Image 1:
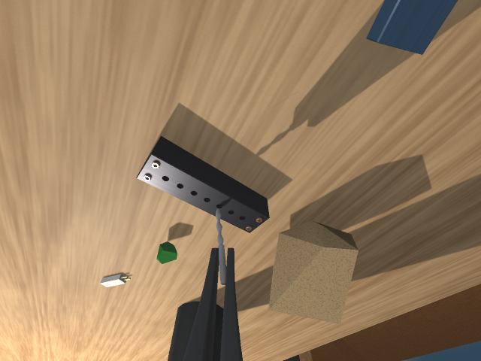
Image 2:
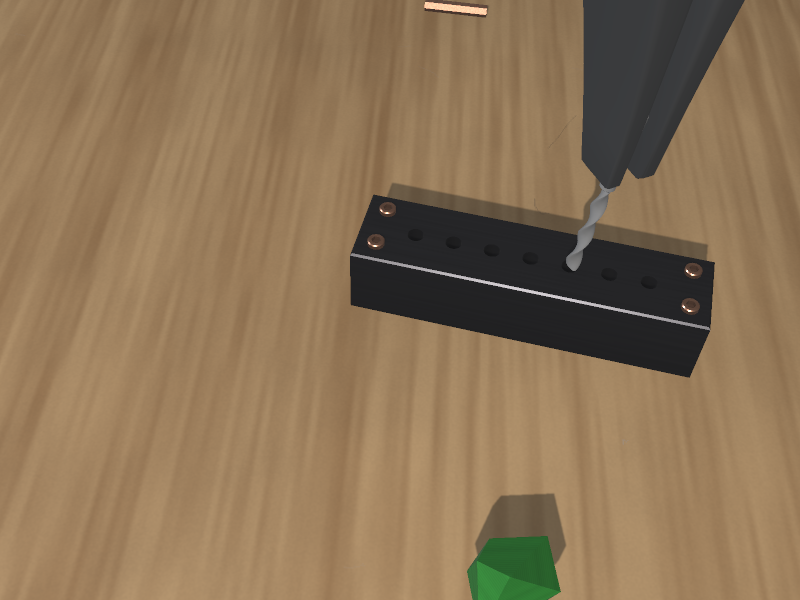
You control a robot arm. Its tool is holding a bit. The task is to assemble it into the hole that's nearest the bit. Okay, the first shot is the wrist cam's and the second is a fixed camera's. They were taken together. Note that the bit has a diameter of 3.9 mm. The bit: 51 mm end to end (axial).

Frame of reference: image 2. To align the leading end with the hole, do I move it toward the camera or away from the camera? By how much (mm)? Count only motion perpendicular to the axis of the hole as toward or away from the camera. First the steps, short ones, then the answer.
Image 2: leading end at [571, 265], hole at [569, 266]
Image 1: leading end at [218, 210], hole at [219, 206]
Let g be the gap along the axis, d the offset away from image 2's camera, and s the offset to the right in image 2
s ≈ 0.3 mm
In image 2 it looks 0.2 mm out along the axis: 0.68 g + 0.74 d = 0.2
In image 1 it looks 2.8 mm out along the axis: 0.73 g - 0.58 d + 0.37 s = 2.8
Solving: g = 2.3 mm, d = -1.8 mm
=> 1.8 mm away
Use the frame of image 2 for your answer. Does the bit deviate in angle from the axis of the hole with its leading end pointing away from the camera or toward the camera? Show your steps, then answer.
If it were straight, the bit would be seen about 43° from end-on
It's seen about 46° from end-on
Its tail end leans 46 - 43 = 3° away from the camera, so its leading end points toward the camera
=> toward
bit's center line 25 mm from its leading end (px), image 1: [220, 241]
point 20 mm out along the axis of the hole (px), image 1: [217, 229]
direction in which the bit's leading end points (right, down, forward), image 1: [-0.14, -0.68, 0.72]
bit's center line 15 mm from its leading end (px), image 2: [589, 225]
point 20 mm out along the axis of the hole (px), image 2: [582, 211]
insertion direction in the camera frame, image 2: [-0.03, 0.64, 0.77]
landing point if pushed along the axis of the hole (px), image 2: [569, 271]
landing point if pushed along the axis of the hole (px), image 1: [218, 207]
